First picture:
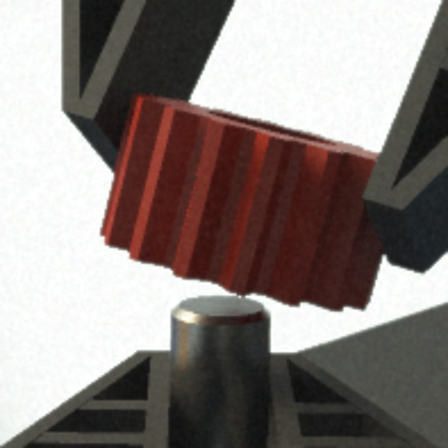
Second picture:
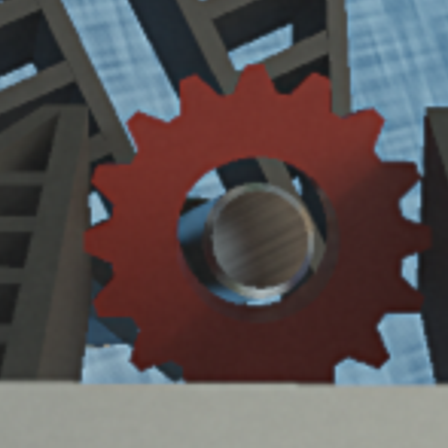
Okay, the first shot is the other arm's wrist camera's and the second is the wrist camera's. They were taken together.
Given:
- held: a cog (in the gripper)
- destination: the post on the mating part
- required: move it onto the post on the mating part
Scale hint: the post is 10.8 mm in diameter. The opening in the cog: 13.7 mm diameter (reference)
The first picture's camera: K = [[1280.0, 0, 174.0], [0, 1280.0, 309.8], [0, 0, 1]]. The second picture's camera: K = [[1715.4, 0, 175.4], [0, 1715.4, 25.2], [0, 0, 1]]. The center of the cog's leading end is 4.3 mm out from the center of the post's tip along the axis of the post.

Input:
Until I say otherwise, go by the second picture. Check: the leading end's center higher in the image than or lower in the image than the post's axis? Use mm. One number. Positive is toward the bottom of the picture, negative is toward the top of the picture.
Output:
-0.6
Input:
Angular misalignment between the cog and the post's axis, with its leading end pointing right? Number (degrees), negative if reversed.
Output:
11
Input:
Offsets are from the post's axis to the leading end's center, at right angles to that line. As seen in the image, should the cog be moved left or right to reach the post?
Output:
Right
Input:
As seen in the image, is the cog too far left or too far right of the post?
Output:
Too far left
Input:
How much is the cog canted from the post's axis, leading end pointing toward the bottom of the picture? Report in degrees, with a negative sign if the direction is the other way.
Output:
-8
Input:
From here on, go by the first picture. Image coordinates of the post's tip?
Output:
(221, 305)
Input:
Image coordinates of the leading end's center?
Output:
(234, 268)
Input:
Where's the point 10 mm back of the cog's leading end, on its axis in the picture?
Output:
(258, 175)
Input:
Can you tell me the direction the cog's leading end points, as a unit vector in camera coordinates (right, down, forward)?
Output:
[-0.24, 0.95, 0.20]
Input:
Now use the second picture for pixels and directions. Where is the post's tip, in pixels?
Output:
(260, 239)
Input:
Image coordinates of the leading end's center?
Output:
(252, 229)
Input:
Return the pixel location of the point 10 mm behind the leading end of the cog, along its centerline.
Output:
(255, 235)
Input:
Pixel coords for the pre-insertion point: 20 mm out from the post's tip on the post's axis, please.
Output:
(313, 220)
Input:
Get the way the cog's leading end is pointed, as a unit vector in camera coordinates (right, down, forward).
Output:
[0.02, 0.06, 1.00]
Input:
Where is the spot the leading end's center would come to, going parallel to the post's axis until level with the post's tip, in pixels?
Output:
(242, 233)
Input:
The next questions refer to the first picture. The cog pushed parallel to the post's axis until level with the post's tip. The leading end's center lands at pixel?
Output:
(233, 308)
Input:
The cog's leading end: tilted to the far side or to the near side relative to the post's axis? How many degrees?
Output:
3 deg to the near side
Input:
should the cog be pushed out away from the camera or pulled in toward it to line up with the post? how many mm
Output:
pushed out away from the camera, 1.2 mm
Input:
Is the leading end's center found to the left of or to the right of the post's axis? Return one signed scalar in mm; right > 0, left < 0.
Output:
1.3
